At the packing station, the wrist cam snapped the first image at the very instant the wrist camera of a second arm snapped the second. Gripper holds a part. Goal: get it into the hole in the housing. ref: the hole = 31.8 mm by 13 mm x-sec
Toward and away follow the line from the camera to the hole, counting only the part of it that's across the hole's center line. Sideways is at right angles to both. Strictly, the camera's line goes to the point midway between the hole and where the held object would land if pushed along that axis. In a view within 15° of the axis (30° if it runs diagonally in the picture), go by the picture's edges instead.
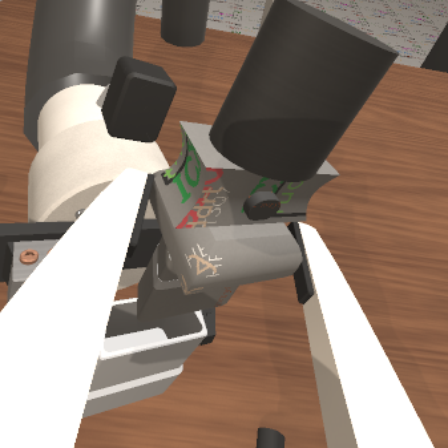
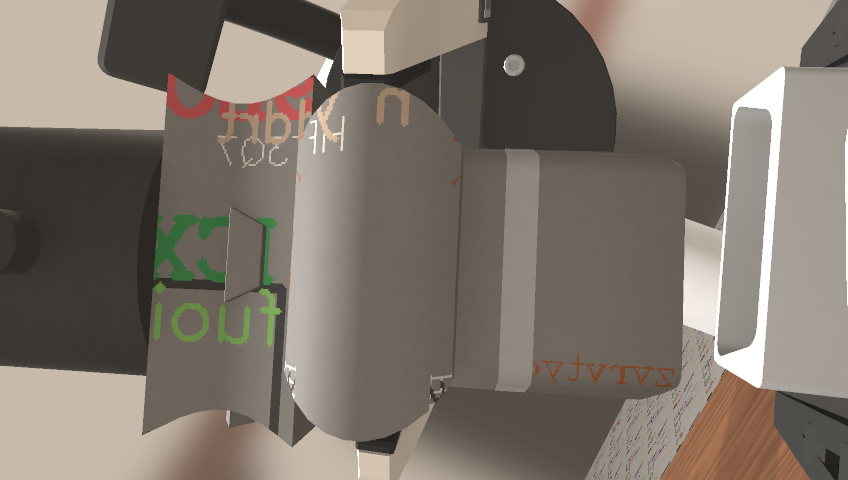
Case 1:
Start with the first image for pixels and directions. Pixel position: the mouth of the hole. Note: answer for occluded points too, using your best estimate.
[153, 319]
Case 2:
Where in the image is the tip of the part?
[178, 295]
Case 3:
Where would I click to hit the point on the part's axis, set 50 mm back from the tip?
[249, 177]
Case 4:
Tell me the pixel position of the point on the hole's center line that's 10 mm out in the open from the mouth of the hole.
[163, 303]
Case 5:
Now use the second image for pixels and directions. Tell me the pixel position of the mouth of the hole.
[743, 229]
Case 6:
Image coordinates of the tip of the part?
[666, 275]
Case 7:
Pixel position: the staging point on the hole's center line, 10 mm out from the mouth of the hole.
[654, 223]
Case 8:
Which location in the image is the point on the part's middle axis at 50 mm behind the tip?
[258, 256]
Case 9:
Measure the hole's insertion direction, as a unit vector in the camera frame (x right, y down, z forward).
[0.98, 0.08, -0.19]
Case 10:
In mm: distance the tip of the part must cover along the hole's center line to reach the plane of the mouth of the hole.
8.6 mm
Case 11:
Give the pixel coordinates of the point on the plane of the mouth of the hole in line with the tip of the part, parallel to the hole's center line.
[745, 281]
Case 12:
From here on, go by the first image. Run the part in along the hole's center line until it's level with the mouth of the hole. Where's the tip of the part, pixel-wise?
[169, 309]
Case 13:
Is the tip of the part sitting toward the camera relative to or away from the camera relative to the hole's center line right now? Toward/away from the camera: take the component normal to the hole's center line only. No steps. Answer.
away
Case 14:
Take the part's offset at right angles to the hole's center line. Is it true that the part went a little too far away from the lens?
Yes
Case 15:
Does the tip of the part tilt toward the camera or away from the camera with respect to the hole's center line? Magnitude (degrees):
toward, 5.0°
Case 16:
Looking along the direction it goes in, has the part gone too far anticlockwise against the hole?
Yes
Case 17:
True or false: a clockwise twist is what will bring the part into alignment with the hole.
True
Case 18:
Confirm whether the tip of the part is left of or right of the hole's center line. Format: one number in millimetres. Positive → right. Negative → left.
2.6
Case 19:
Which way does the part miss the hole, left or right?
right
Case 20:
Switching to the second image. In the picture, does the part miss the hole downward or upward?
It misses downward in the picture.
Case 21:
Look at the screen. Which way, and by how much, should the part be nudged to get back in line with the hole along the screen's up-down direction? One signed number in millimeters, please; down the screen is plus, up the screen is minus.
-6.1 mm
